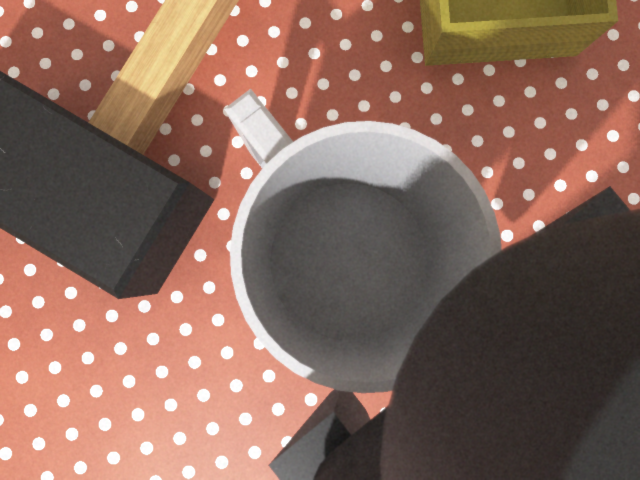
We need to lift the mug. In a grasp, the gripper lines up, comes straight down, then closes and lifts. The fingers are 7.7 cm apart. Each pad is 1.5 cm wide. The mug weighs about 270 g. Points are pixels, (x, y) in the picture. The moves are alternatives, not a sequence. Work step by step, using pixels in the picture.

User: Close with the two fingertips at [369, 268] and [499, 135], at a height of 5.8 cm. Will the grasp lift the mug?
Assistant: Way in: clear.
The fingers overlap it by 4.3 cm from their tips.
Width at the pads: 0.8 cm
Once gripped, the pads press on it about 10° from head-on.
Weight: about 270 g
Center of mass: [345, 248], 4.2 cm horizontally from the middle of where it's gripped
The pads can hold that.
Answer: Yes

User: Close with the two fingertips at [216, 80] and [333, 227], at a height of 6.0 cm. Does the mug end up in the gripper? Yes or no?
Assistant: Way in: clear.
The fingers overlap it by 4.1 cm from their tips.
Width at the pads: 3.2 cm
Once gripped, the pads press on it about 5° from head-on.
Weight: about 270 g
Center of mass: [345, 248], 4.8 cm horizontally from the middle of where it's gripped
The pads can hold that.
Answer: Yes

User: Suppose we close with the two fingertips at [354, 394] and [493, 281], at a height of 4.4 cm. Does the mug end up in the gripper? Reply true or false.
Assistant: Way in: clear.
The fingers overlap it by 5.7 cm from their tips.
They meet a corner or a slope.
That's too steep for friction to hold.
Answer: false

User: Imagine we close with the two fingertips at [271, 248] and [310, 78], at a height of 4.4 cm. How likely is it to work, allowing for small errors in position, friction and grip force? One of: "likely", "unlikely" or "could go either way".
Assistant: Way in: a finger hits the mug at [243, 237].
Answer: unlikely

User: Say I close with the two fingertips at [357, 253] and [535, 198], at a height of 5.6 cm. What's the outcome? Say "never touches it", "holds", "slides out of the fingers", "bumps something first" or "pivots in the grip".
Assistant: Way in: clear.
The fingers overlap it by 4.5 cm from their tips.
Width at the pads: 0.6 cm
Once gripped, the pads press on it about 10° from head-on.
Weight: about 270 g
Center of mass: [345, 248], 4.4 cm horizontally from the middle of where it's gripped
The pads can hold that.
Answer: holds
